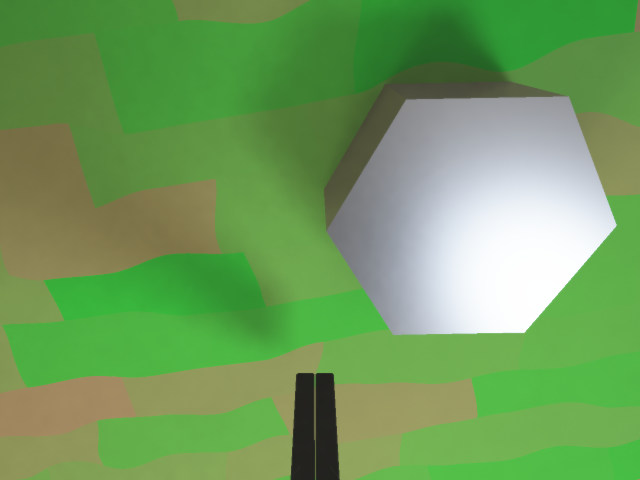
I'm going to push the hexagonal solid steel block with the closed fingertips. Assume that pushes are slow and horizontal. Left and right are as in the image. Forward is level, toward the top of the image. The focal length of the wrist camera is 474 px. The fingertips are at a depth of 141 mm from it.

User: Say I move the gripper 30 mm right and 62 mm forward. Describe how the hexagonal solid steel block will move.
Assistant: It slides, and turns clockwise by about 25° (seen from above).
